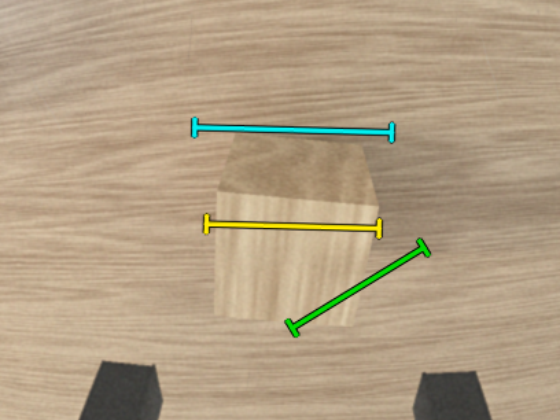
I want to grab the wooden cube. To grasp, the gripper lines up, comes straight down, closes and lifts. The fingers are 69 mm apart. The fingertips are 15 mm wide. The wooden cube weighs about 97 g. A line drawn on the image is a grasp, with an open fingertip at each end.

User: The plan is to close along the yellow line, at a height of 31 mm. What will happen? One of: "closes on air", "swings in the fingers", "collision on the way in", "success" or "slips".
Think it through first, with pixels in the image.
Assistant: Open fingertips: (206, 223) and (379, 228)
Way in: clear.
The fingers overlap it by 24 mm from their tips.
Width at the pads: 55 mm
Once gripped, the pads press on it about 5° from head-on.
Weight: about 97 g
Center of mass: (291, 226), 2 mm horizontally from the middle of where it's gripped
The pads can hold that.
Answer: success
